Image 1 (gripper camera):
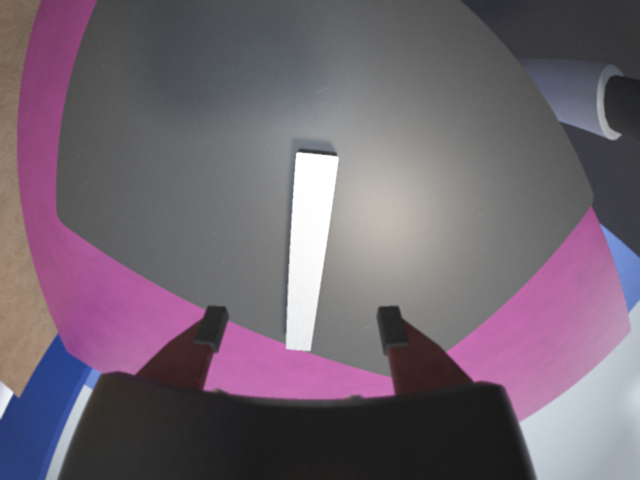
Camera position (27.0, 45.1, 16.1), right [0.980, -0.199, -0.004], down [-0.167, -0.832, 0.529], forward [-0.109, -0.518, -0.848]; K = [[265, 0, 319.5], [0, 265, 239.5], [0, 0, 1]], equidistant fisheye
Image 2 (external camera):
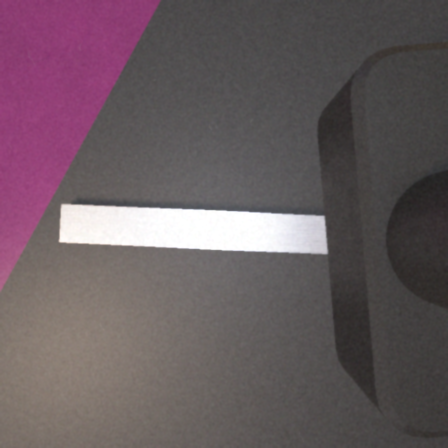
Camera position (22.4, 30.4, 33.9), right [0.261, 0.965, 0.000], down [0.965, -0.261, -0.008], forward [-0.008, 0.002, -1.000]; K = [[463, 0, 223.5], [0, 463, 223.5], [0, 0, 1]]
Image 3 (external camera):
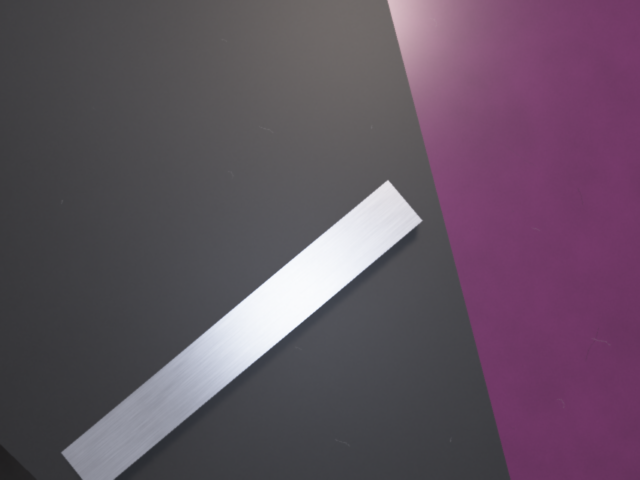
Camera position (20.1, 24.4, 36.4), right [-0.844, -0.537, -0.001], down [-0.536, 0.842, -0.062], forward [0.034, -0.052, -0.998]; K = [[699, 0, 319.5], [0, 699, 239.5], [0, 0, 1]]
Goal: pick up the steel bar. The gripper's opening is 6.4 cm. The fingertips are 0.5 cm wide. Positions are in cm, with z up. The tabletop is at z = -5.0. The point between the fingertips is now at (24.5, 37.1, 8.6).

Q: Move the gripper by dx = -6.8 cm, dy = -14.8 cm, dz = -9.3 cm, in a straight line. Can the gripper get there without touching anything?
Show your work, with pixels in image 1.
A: Path of the gripper's tip: (300, 313) to (278, 346)
Height above the table: 13.6 cm to 4.3 cm
Nothing is in the way.
Answer: Yes
